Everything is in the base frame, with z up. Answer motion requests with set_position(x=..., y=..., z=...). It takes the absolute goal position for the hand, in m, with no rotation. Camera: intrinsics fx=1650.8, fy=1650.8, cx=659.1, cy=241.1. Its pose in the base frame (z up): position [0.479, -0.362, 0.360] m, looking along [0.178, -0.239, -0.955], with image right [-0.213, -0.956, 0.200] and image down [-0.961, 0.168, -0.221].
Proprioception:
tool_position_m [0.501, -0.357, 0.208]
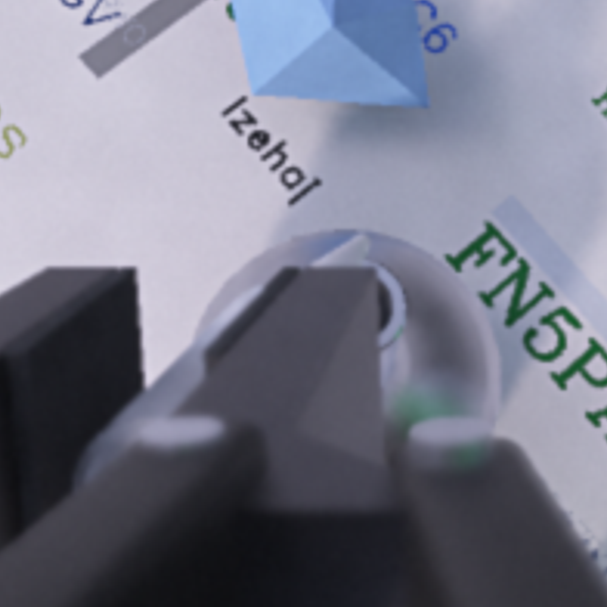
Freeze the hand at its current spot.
set_position(x=0.501, y=-0.357, z=0.208)
